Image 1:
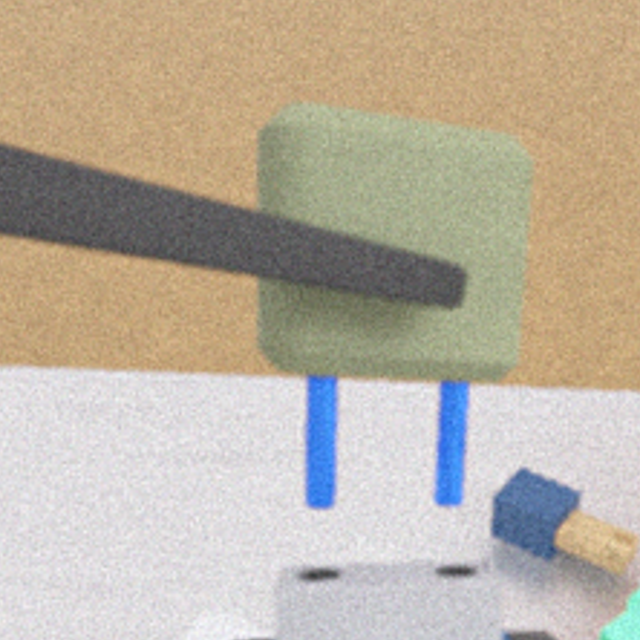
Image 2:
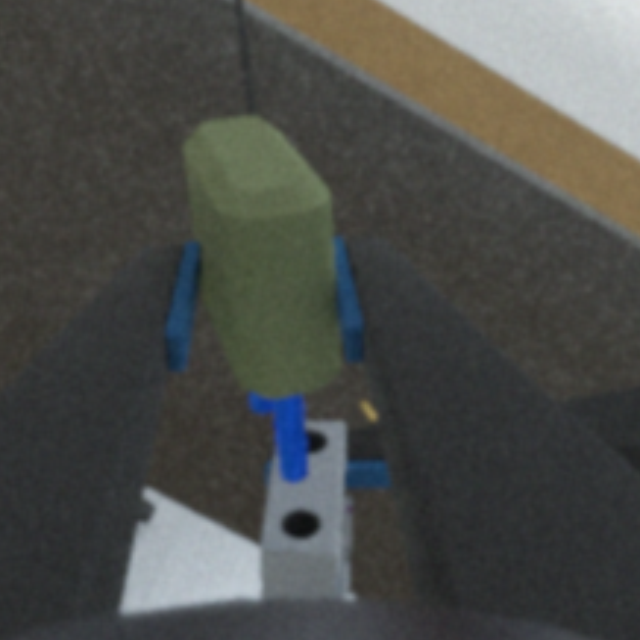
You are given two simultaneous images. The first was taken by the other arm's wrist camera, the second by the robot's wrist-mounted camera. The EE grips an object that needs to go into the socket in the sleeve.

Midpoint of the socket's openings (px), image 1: [388, 572]
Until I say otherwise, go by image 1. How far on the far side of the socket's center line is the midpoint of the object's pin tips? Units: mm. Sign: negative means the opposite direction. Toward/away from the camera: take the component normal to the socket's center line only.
4.2
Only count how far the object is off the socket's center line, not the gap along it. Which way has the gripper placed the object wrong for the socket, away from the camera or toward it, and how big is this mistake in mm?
Away from the camera, 4.2 mm.
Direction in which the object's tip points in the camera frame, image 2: [0.05, 0.89, 0.44]
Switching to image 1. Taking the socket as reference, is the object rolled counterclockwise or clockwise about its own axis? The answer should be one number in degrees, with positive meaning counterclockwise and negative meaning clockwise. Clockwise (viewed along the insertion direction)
20
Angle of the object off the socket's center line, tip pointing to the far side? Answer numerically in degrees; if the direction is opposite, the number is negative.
-4
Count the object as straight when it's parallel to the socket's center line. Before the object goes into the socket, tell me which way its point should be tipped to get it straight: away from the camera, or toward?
Away
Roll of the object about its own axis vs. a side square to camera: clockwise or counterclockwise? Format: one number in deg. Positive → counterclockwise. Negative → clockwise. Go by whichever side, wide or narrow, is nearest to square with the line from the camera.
21
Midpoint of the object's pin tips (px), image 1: [385, 506]
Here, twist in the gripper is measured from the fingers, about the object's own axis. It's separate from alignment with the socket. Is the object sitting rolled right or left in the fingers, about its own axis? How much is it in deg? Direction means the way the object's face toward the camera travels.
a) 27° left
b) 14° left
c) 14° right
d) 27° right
c
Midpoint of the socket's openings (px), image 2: [305, 480]
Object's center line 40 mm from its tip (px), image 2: [255, 204]
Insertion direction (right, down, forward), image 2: [-0.01, 0.86, 0.51]
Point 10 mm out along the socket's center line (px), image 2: [304, 432]
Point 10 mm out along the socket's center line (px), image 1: [385, 502]
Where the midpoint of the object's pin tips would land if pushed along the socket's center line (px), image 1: [387, 564]
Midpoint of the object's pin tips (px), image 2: [278, 440]
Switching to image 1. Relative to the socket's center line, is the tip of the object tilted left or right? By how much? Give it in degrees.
Left, 4°
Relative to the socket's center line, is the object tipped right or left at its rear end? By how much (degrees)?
Right, 4°
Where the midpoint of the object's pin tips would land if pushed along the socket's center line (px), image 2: [279, 480]
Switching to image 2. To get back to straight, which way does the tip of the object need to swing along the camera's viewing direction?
Away from the camera
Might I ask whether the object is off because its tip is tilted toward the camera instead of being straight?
Yes
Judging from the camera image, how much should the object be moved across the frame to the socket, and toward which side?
4.1 mm toward the right
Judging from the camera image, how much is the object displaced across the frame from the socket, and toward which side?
4.1 mm toward the left
